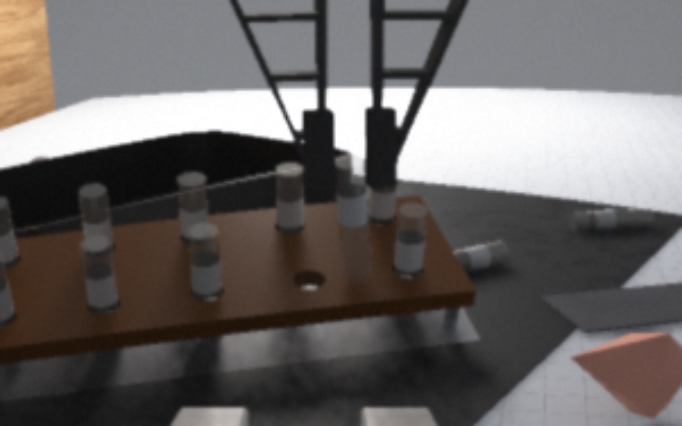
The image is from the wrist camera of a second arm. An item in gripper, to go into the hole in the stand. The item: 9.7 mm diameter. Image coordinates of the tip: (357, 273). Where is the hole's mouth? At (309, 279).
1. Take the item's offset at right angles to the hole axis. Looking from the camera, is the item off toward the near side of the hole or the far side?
Far side
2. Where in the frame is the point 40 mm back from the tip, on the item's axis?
(349, 170)
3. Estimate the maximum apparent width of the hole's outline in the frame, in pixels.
33 px
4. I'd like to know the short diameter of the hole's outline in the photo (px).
19 px
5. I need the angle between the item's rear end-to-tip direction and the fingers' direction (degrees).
16°
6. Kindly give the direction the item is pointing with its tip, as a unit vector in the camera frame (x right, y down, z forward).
[0.08, 0.74, 0.66]
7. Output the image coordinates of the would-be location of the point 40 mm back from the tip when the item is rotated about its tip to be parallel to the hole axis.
(362, 169)
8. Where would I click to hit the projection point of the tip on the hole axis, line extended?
(309, 275)
